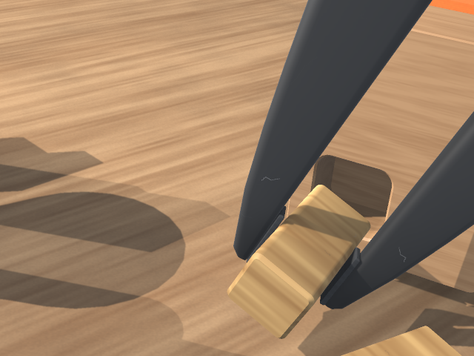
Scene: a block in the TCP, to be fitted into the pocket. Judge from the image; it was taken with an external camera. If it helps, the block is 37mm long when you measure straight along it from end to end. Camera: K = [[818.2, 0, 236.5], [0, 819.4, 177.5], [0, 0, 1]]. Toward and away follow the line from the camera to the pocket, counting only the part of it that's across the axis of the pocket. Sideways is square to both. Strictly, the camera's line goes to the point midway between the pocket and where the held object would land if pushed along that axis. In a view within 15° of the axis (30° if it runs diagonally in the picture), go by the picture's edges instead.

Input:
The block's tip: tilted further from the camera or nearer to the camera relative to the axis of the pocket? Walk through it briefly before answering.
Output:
If it were straight, the block would be seen about 34° from end-on
It's seen about 38° from end-on
Its tail end leans 38 - 34 = 4° further from the camera, so its tip points nearer to the camera
Answer: nearer

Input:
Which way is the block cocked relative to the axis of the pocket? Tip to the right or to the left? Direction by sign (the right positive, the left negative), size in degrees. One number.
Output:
1

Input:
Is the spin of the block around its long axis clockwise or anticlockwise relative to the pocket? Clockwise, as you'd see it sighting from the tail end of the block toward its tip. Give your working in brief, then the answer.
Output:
Across its tip, its midline runs from (307, 203) to (354, 241)
Matched to the pocket, that would run from (304, 213) to (358, 232)
So it's rolled about 24° clockwise
Answer: clockwise

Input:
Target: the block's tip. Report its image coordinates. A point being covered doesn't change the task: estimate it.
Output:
(331, 222)

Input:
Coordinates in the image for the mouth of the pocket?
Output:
(349, 198)

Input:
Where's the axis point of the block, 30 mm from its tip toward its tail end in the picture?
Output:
(280, 283)

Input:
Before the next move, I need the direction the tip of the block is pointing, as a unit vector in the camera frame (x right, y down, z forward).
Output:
[0.48, -0.43, 0.76]

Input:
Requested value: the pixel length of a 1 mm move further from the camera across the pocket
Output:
3.1

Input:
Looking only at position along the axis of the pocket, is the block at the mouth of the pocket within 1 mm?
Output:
no

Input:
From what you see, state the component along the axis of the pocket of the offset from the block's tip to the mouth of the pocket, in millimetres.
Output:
14.6 mm

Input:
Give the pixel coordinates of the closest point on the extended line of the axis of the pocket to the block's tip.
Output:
(331, 221)

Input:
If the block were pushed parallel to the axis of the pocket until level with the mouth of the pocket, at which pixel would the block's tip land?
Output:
(349, 199)
